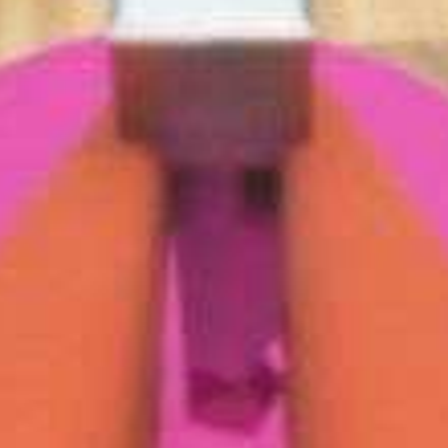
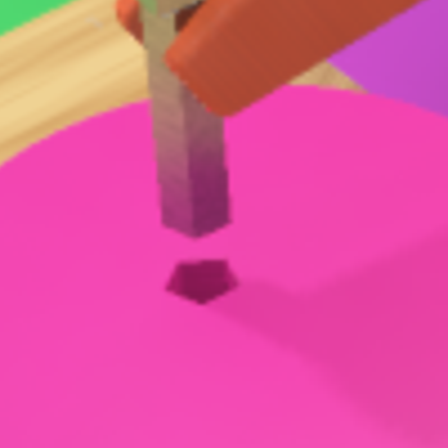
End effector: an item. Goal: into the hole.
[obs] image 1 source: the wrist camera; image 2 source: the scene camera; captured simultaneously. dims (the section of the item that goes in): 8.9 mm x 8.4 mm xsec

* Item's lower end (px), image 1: [227, 333]
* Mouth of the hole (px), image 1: [231, 386]
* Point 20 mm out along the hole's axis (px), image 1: [229, 279]
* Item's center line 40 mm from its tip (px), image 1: [216, 66]
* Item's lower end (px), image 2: [197, 217]
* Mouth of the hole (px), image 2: [202, 279]
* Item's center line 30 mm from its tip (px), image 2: [180, 26]
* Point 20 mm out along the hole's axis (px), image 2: [191, 154]
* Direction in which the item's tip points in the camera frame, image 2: [0.01, 0.85, 0.53]
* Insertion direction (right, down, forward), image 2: [0.01, 0.86, 0.52]
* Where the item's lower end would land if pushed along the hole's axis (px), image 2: [203, 280]
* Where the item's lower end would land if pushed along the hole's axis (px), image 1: [229, 386]
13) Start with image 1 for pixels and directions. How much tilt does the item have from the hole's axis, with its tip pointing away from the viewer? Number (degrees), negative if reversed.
-1
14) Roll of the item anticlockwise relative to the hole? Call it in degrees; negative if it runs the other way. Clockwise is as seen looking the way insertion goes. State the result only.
-4
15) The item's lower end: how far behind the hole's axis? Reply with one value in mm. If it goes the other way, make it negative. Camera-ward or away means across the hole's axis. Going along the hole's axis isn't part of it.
0.0
